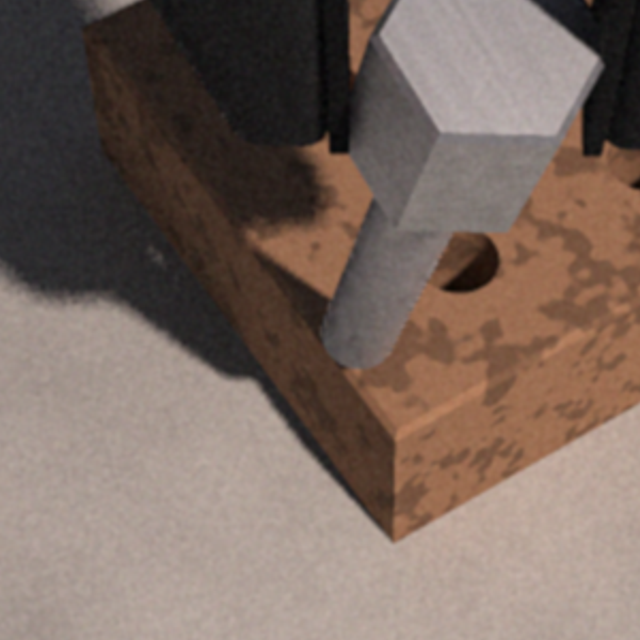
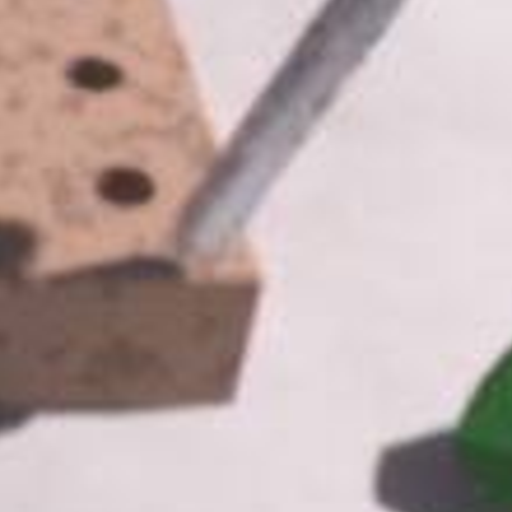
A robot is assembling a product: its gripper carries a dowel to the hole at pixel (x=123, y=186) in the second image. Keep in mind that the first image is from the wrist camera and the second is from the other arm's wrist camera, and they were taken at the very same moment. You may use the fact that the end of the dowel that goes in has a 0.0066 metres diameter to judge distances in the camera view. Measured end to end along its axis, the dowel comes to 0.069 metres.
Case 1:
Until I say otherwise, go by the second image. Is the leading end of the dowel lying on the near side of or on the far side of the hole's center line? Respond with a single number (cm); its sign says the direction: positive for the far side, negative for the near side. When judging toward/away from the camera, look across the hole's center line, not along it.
-1.23
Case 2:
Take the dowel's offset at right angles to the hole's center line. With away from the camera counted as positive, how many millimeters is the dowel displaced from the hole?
-12.3 mm
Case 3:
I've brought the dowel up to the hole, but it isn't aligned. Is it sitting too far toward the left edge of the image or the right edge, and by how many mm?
The right edge, 8.2 mm
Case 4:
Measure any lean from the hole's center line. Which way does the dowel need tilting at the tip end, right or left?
Right
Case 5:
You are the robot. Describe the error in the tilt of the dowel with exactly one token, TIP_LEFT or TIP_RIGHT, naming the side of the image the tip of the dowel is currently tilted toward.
TIP_LEFT
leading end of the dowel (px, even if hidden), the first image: (352, 345)
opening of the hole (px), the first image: (458, 259)
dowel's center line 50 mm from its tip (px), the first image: (444, 147)
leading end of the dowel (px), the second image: (185, 253)
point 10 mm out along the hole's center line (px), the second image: (136, 117)
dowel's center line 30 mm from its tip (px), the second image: (329, 52)
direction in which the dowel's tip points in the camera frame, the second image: [-0.36, 0.72, 0.60]
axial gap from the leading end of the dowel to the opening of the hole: 0.23 cm
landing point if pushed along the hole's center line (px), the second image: (182, 269)
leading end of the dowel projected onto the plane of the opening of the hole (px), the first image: (352, 359)
